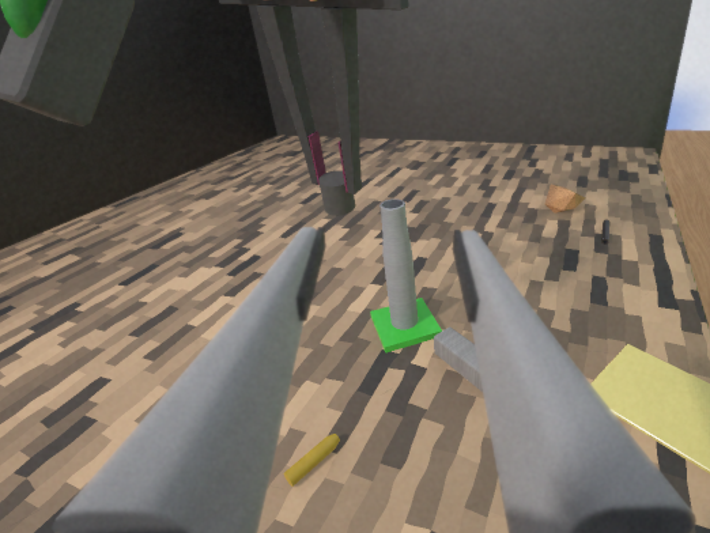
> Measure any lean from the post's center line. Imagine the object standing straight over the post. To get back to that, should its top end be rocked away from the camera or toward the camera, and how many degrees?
Away from the camera, 10 degrees.
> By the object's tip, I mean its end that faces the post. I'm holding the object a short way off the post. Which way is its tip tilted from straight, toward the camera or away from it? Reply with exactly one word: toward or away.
away
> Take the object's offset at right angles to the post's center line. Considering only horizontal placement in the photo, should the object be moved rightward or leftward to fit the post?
It should be moved rightward.
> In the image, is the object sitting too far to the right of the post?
No
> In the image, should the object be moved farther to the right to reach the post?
Yes
